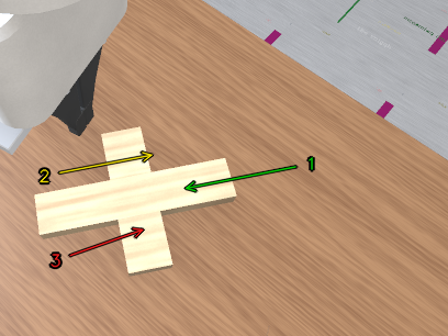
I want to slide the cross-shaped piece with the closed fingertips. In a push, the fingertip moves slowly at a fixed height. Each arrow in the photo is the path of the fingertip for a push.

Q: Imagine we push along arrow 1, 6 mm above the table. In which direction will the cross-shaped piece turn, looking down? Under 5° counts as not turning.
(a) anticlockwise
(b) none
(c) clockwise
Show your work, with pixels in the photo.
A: The push goes from (295, 166) to (186, 188).
In the photo, it goes mostly left.
The center of mass is at (134, 198).
The push's line passes through the center of mass.
Pushing left, through the center of mass, slides it with almost no turn.
Answer: b
